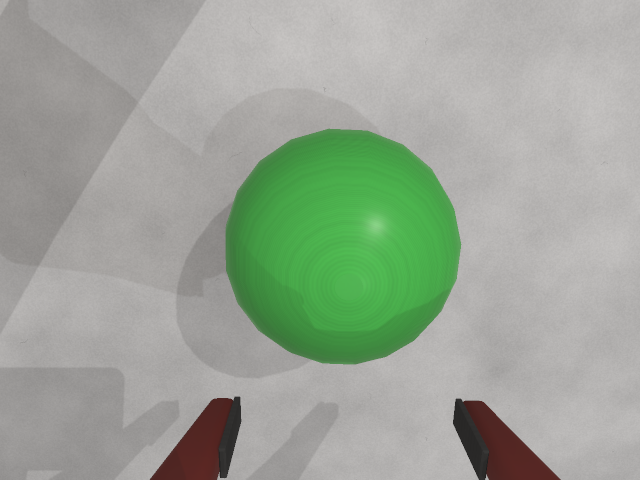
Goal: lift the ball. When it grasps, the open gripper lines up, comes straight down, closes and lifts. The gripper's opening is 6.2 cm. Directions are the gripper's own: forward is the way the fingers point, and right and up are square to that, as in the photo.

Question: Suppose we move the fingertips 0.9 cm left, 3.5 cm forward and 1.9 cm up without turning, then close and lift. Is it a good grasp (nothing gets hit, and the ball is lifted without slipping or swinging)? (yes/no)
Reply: no

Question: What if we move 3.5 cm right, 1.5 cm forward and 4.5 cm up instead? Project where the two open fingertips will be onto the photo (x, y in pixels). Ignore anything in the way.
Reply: (361, 246) and (567, 249)
